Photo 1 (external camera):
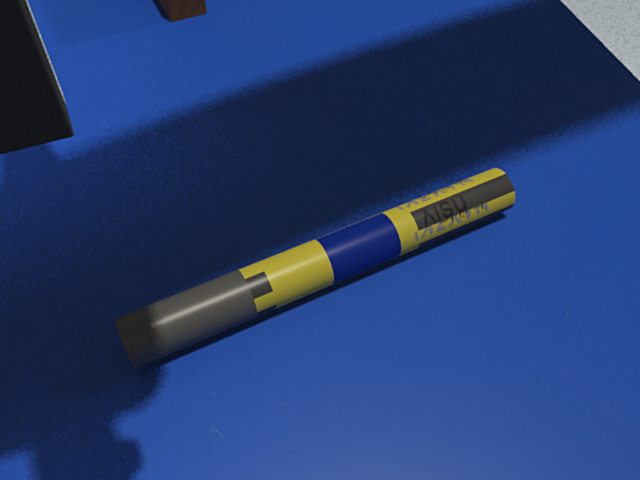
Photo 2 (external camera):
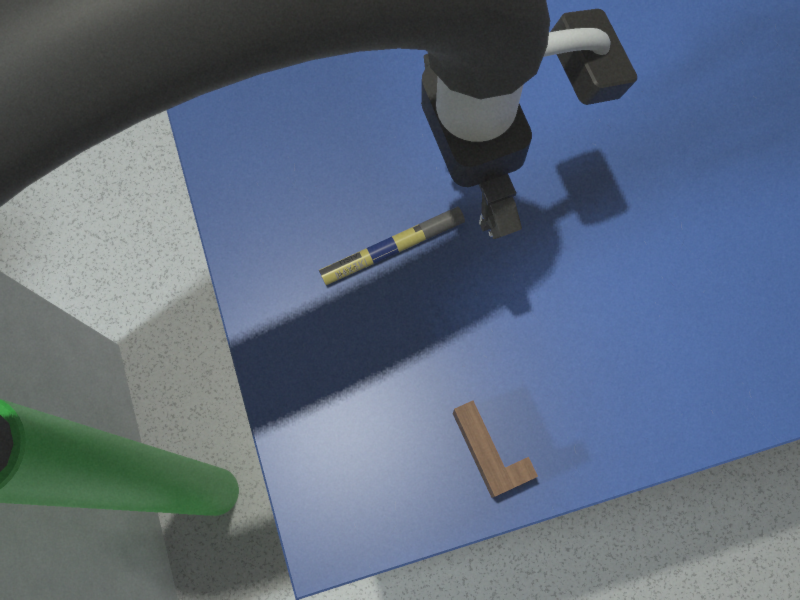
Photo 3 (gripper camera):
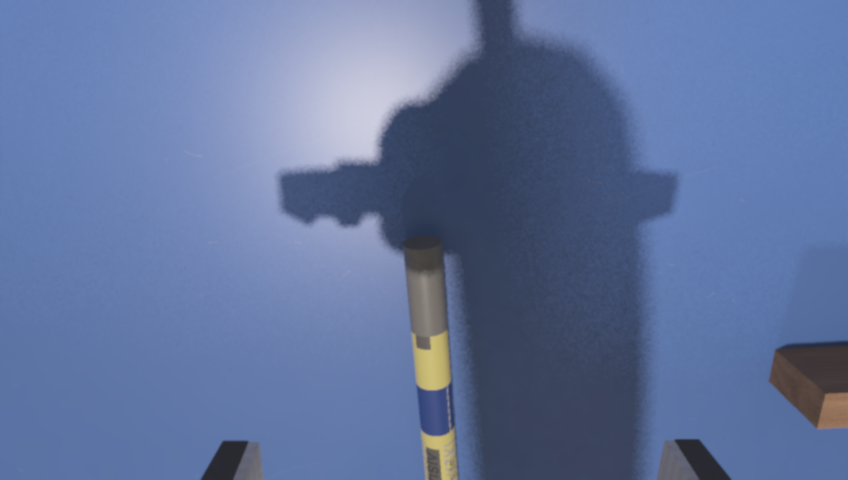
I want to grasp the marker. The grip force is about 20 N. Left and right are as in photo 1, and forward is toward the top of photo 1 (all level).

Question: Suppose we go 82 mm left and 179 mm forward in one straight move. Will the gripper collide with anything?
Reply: No.
